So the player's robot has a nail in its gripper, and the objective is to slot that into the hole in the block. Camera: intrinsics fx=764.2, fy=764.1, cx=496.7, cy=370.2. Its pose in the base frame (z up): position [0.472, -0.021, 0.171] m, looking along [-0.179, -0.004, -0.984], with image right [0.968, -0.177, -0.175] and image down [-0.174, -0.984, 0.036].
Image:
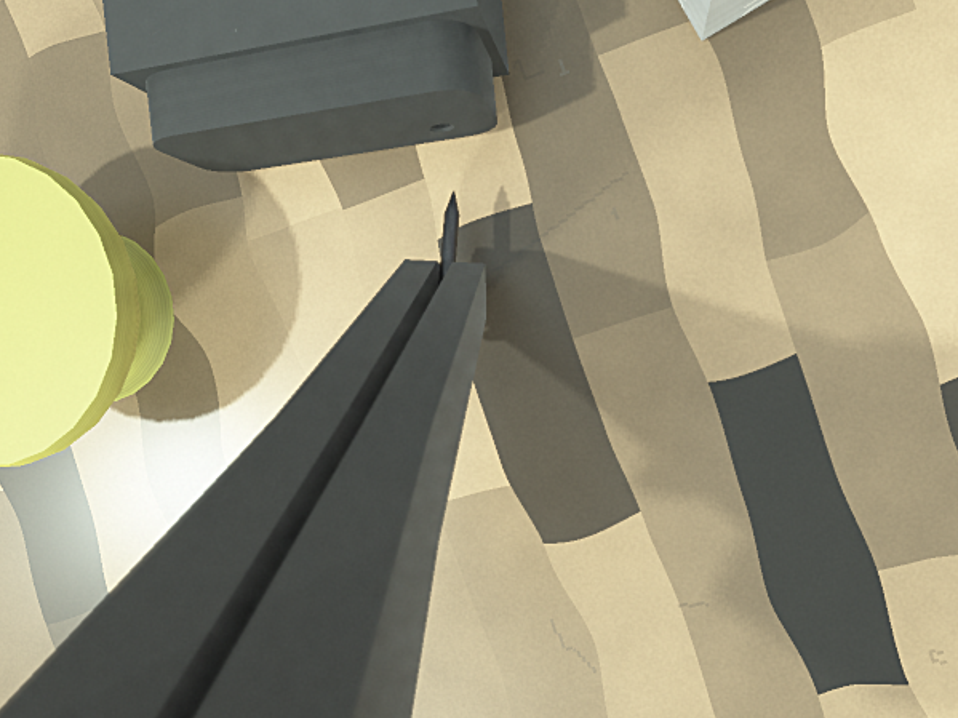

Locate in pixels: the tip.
(453, 191)

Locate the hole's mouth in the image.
(441, 128)

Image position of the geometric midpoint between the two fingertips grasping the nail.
(448, 284)

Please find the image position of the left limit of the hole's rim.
(431, 128)

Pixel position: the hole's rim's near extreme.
(441, 124)

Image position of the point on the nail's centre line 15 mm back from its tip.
(448, 261)

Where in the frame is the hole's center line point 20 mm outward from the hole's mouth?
(451, 221)

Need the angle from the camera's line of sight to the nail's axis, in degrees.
75 degrees

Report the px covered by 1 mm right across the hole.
4.7

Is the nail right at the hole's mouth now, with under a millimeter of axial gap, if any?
no

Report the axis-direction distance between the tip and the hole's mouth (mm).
13.9 mm

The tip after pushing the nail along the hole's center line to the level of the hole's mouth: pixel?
(446, 126)

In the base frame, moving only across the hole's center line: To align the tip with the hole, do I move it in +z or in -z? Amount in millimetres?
-z, 0.6 mm

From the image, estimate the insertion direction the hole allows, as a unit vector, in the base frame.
[0.08, 1.00, 0.00]

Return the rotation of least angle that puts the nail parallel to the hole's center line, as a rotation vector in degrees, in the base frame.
[5, 0, 10]

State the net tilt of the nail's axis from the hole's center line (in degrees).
11 degrees
